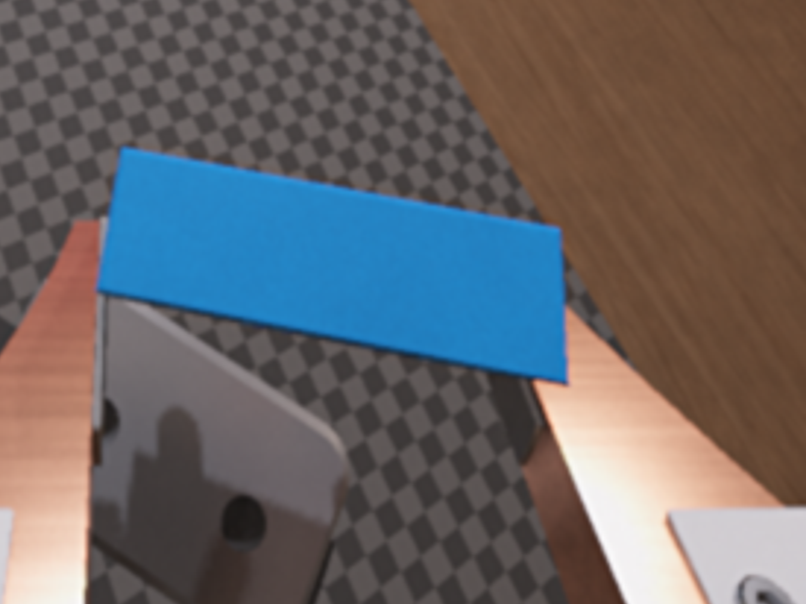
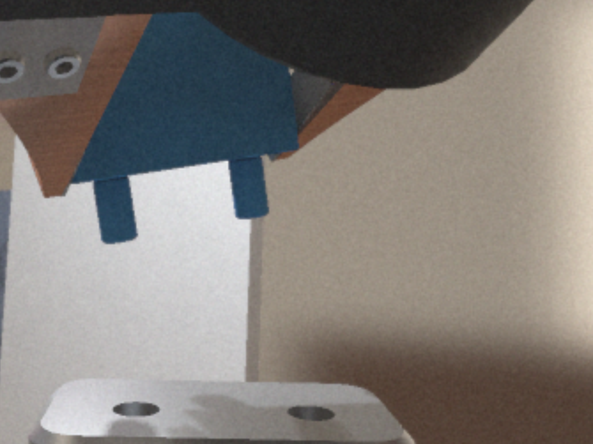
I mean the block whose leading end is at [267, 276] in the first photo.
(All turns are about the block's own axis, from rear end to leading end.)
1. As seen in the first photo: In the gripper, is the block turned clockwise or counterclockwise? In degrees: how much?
clockwise, 10 degrees
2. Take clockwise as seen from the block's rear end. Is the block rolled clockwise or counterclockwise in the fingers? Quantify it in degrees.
clockwise, 10 degrees
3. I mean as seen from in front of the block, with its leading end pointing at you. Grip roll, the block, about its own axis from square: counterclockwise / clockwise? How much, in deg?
counterclockwise, 10 degrees
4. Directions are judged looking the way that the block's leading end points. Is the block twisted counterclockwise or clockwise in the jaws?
clockwise
